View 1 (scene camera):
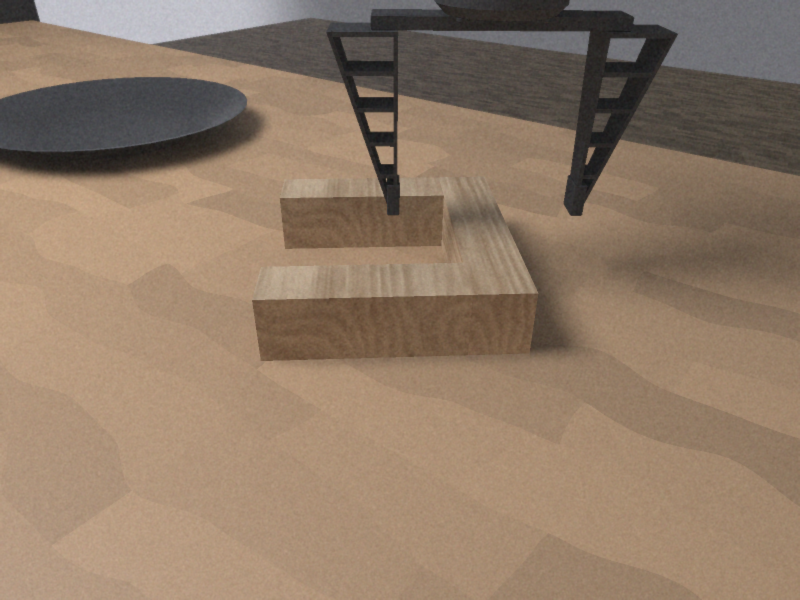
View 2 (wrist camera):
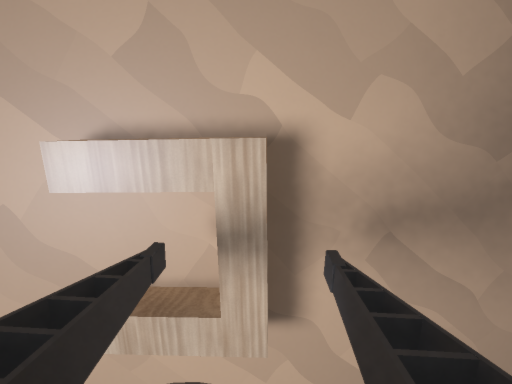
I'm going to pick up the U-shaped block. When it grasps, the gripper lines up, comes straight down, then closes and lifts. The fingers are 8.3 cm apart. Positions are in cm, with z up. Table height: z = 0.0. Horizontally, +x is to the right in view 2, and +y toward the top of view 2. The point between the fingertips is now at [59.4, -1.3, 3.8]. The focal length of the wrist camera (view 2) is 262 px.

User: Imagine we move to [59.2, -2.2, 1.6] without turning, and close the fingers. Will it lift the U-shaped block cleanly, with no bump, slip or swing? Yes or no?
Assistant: Yes

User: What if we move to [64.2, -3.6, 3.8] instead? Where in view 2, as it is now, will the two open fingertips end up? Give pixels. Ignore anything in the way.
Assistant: [257, 297] and [414, 305]

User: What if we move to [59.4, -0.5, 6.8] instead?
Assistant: [136, 271] and [341, 281]
